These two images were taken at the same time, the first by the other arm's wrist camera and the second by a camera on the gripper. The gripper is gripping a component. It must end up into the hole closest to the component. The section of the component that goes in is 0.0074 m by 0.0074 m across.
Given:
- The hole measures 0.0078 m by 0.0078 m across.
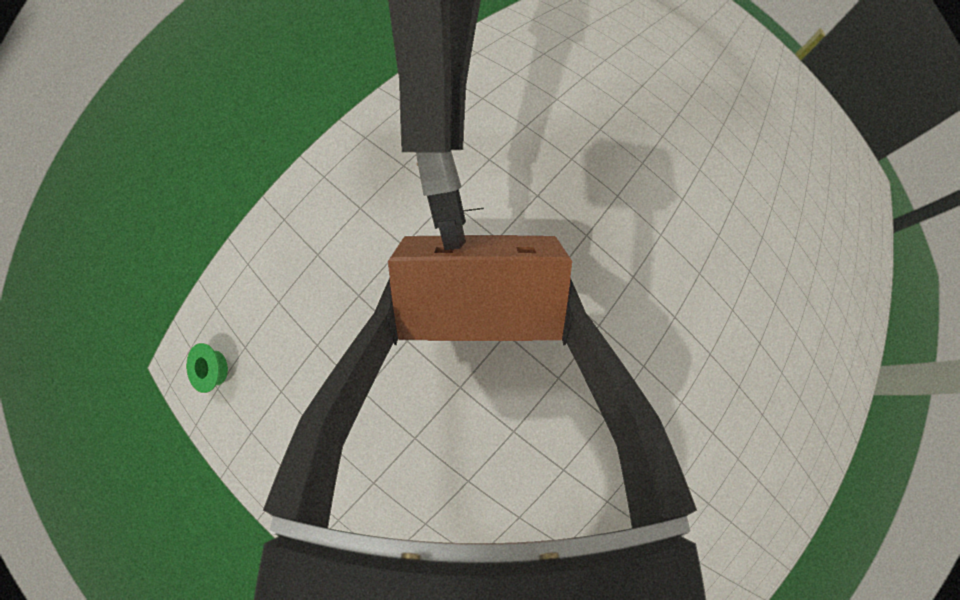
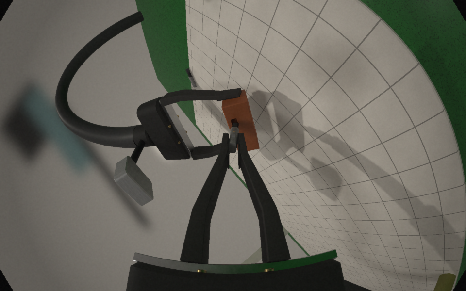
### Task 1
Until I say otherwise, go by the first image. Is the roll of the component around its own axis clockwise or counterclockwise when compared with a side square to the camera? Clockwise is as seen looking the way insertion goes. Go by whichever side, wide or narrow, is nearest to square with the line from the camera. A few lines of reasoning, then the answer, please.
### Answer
Across its tip, its midline runs from [447, 246] to [463, 245]
Square to the camera, that would run from [446, 248] to [464, 244]
So it's rolled about 24° clockwise
Answer: clockwise
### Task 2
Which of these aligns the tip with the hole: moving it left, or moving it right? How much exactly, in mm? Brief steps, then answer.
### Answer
Tip at [455, 246], hole at [444, 249]
Gap along the axis ≈ 1.4 mm
Pushed straight in, it lands at [455, 249]
Its miss has a component of 11.3 px right
Scale that way ≈ 2.37 px/mm
Offset = 11.3 / 2.37 = 4.8 mm
Answer: 4.8 mm left
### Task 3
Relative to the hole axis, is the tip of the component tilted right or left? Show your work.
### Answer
Tip at [455, 246]
30 mm back along its center line: [439, 177]
If it were straight, that would be at [453, 175]
The difference has a component of 14.6 px left
At about 2.54 px/mm, that's 14.6 / 2.54 = 5.7 mm
Its tail end leans asin(5.7 / 30) = 11° that way, so its tip points right
Answer: right
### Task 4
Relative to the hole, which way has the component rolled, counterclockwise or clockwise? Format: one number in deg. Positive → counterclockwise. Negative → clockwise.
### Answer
-16
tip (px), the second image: [235, 125]
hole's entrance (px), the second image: [234, 121]
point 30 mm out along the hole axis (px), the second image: [234, 135]
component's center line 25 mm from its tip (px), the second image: [234, 133]
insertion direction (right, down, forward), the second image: [0.00, -0.63, 0.78]
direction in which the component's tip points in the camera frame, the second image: [0.06, -0.48, 0.88]
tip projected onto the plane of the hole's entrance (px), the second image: [235, 124]
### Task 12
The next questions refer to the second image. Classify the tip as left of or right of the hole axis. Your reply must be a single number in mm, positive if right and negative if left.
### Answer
1.8
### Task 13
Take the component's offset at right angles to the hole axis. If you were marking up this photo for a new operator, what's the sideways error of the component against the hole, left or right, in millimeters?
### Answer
Right, 1.8 mm
